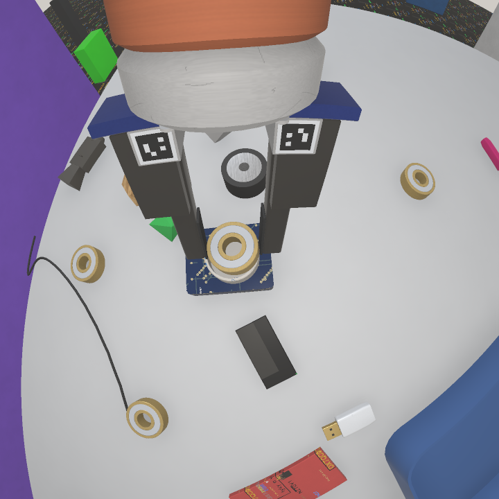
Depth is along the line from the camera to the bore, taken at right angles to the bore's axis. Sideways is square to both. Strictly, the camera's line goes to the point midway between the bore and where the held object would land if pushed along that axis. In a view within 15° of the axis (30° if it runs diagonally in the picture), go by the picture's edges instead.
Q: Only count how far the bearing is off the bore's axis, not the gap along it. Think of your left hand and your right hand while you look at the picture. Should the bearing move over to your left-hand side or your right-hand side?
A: It should move over to the left-hand side.
